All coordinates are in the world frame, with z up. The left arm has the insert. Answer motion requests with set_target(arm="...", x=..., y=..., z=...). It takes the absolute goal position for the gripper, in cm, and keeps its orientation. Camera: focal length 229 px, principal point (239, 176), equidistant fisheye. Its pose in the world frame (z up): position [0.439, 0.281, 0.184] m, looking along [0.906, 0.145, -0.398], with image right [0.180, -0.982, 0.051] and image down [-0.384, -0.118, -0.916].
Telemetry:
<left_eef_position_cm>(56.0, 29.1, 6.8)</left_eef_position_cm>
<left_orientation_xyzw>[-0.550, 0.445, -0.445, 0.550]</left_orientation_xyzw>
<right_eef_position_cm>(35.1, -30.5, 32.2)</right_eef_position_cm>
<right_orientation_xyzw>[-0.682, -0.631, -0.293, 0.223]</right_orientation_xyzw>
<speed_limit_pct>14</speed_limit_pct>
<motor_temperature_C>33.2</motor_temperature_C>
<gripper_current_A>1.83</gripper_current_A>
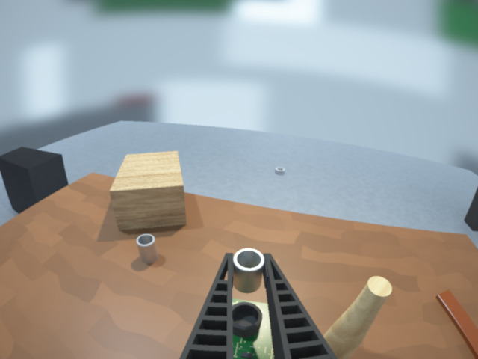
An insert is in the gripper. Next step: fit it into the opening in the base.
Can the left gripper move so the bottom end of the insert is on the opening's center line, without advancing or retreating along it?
set_target(arm="left", x=54.9, y=28.8, z=6.8)
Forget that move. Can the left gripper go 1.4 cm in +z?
set_target(arm="left", x=56.0, y=29.1, z=8.2)
